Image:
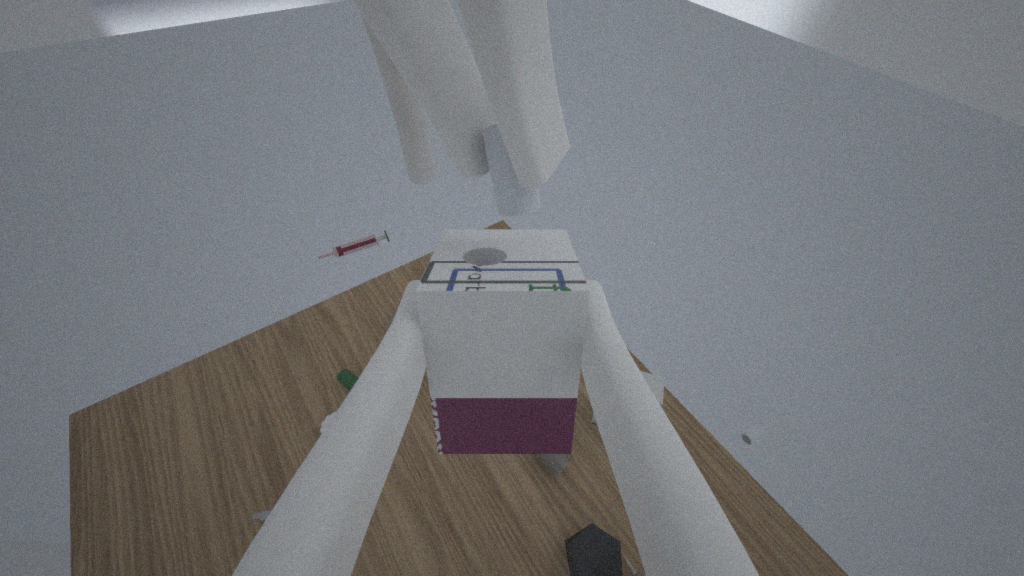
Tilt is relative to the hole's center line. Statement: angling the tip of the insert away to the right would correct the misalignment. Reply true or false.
false
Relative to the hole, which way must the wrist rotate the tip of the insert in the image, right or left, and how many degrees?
Left, 9 degrees
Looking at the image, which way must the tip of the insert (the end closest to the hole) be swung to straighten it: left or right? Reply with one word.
left
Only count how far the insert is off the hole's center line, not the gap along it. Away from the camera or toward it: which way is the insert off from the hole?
away
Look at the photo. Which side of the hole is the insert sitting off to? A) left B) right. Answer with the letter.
B
